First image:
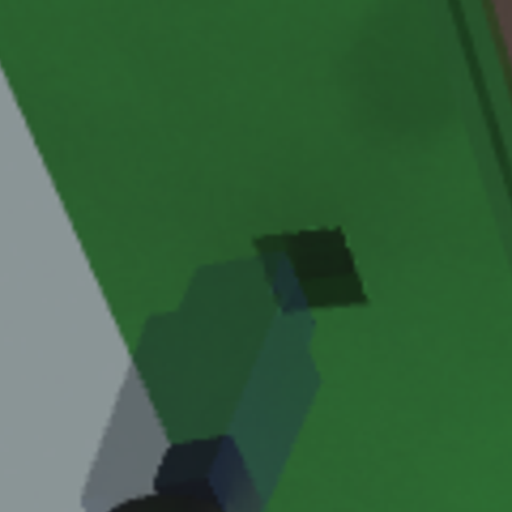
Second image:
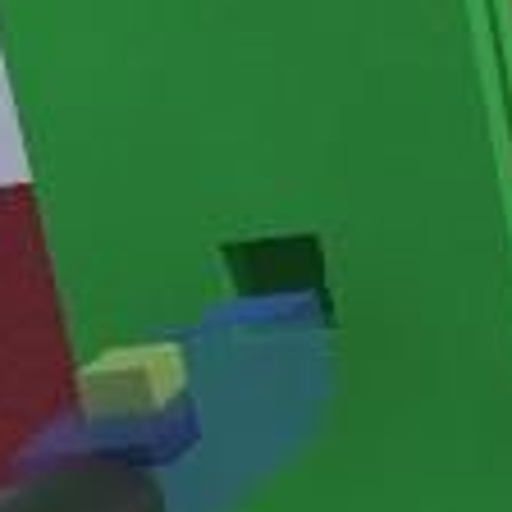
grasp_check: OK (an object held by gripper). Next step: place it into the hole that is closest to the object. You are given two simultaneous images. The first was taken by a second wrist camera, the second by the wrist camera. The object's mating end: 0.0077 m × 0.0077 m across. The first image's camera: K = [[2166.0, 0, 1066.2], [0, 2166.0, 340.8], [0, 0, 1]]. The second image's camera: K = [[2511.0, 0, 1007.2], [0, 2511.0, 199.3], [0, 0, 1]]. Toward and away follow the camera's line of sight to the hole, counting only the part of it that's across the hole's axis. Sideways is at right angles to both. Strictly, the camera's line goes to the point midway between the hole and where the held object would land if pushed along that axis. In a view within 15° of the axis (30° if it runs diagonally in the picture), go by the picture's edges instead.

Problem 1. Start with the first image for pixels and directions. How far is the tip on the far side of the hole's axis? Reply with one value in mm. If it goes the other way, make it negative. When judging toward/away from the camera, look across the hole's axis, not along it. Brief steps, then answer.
The first image: tip at [258, 293], hole at [311, 270]
The second image: tip at [281, 340], hole at [277, 287]
Let g be the gap along the axis, d the offset away from the first image's camera, and s the offset to the right in the first image
s ≈ -3.0 mm
In the first image it looks 3.7 mm out along the axis: 0.59 g + 0.8 d + 0.01 s = 3.7
In the second image it looks 2.7 mm out along the axis: 0.42 g - 0.88 d + 0.21 s = 2.7
Solving: g = 7.0 mm, d = -0.5 mm
Final answer: -0.5
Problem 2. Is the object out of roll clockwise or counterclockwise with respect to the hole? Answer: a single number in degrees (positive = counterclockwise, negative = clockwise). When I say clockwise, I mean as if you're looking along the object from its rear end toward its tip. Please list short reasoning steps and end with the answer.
Across its tip, its midline runs from [214, 301] to [301, 285]
Matched to the hole, that would run from [214, 300] to [302, 286]
So it's rolled about 1° counterclockwise
Final answer: 1
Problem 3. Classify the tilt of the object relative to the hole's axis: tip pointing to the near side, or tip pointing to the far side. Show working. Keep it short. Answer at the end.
If it were straight, the object would be seen about 38° from end-on
It's seen about 35° from end-on
Its rear end leans 38 - 35 = 3° to the near side, so its tip points to the far side
Final answer: far side
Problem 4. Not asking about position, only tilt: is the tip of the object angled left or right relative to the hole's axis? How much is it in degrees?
3° left
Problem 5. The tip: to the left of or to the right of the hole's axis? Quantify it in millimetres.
3.0 mm left
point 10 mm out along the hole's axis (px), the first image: [279, 332]
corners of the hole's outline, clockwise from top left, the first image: [253, 238], [340, 227], [368, 302], [282, 312]
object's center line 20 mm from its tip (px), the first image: [203, 429]
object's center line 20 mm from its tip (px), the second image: [174, 435]
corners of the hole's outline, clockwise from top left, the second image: [218, 246], [316, 234], [335, 329], [238, 340]
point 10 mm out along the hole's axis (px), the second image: [237, 327]
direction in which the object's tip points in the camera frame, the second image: [0.10, -0.27, 0.96]
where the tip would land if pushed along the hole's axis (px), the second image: [307, 312]
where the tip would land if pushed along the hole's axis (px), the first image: [280, 251]
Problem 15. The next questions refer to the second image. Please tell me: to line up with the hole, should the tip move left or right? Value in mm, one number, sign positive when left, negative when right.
2.3
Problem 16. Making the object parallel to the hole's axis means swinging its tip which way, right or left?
left
